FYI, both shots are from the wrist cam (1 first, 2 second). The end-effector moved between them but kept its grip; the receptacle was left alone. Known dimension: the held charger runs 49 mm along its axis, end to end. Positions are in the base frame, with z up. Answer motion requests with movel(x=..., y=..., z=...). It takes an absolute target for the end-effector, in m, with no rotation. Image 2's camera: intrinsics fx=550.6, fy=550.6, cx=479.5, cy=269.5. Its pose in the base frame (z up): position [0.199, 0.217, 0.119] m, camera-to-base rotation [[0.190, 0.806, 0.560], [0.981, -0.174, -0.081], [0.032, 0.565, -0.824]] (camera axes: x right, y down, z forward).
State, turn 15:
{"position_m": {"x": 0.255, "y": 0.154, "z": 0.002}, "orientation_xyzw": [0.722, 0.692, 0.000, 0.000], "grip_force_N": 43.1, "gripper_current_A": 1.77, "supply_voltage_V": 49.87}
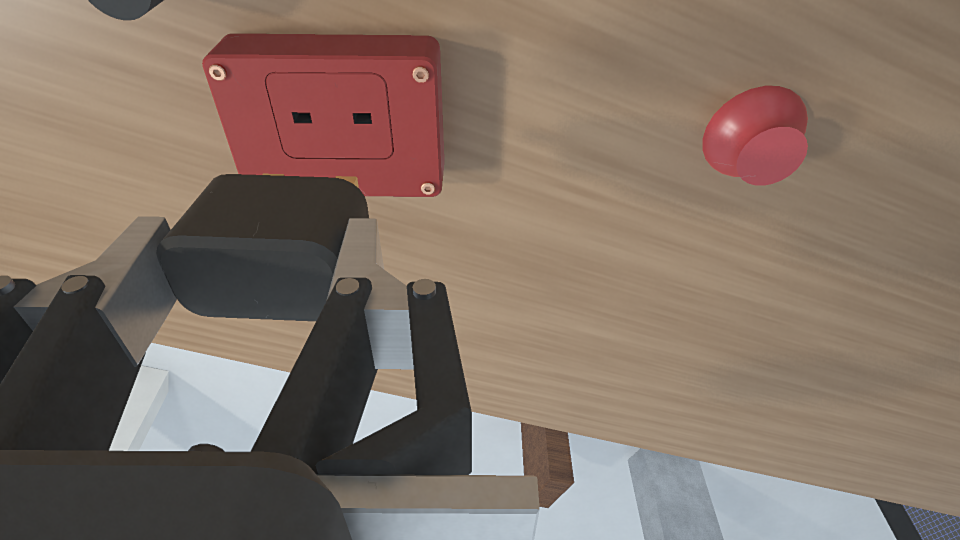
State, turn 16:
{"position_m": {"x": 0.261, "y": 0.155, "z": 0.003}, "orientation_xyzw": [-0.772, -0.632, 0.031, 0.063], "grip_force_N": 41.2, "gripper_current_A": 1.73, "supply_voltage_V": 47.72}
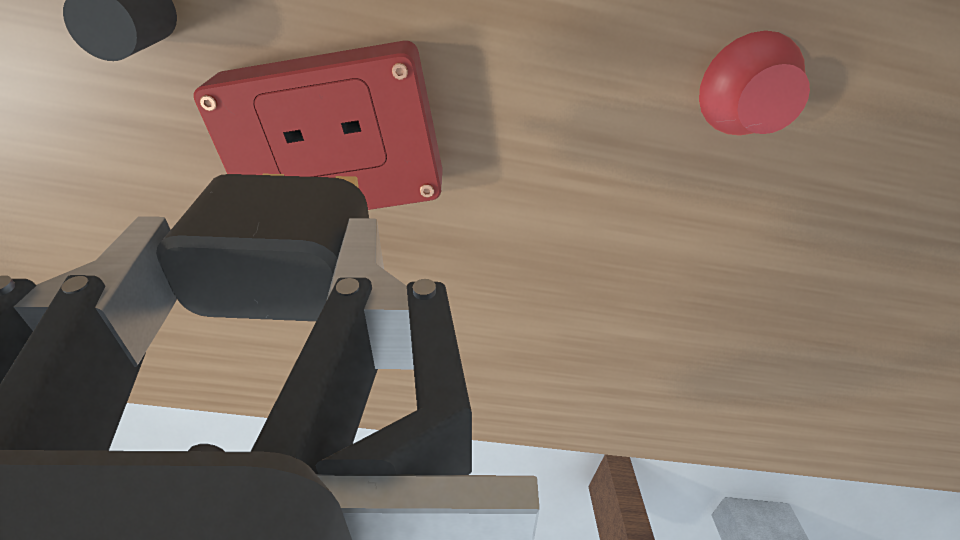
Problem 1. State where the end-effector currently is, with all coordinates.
{"x": 0.261, "y": 0.155, "z": 0.003}

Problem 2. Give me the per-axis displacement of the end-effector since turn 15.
{"x": 0.006, "y": 0.001, "z": 0.001}

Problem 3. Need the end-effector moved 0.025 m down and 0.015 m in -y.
movel(x=0.261, y=0.140, z=-0.022)
